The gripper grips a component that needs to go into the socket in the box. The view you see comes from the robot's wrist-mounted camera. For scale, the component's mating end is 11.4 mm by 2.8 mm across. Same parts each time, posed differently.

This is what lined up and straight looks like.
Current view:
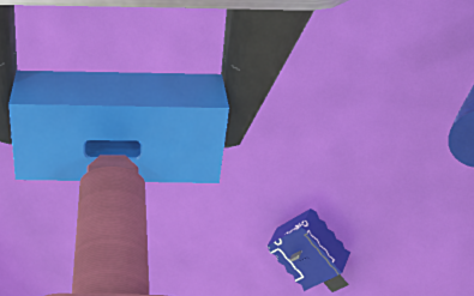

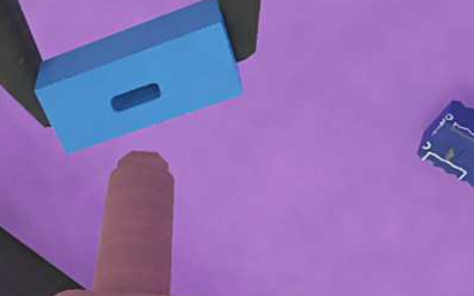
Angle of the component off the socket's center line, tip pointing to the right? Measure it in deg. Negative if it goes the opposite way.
2

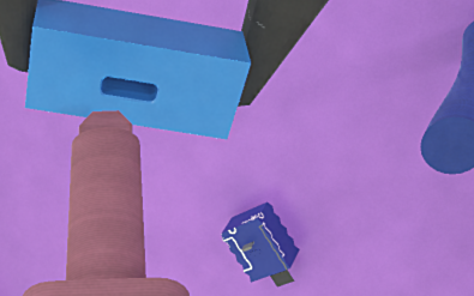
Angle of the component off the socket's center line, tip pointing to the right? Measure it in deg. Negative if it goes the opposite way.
-1

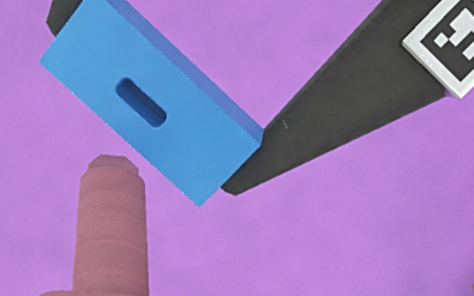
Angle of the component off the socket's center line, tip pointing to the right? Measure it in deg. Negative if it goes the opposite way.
-11

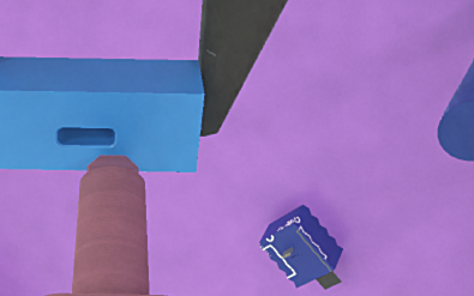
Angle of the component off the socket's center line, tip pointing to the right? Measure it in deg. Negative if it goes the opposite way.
0
